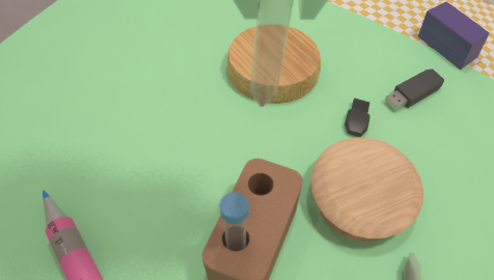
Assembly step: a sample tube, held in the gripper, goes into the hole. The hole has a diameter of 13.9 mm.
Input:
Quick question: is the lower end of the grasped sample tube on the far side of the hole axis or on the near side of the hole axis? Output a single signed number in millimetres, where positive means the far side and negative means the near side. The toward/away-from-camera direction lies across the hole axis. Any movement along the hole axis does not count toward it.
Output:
-8.1
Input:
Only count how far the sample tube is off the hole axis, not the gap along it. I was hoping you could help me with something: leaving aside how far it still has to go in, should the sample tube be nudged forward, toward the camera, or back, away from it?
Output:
back
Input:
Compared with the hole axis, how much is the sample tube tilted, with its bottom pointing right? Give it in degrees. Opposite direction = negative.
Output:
-3
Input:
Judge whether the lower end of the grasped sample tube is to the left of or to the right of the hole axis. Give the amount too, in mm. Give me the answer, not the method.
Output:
1.7 mm left
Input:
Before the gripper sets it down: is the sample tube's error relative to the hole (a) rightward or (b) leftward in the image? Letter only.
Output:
b
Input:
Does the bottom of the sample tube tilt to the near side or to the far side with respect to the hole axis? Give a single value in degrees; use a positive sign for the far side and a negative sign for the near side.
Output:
4
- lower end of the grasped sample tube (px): [261, 104]
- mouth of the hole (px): [260, 184]
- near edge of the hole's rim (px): [260, 195]
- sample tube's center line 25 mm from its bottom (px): [267, 61]
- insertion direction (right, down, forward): [-0.02, 0.58, 0.82]
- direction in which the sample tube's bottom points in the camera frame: [-0.08, 0.51, 0.86]
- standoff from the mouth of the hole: 74.2 mm
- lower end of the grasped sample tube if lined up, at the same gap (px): [266, 89]
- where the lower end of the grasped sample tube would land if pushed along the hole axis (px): [256, 197]
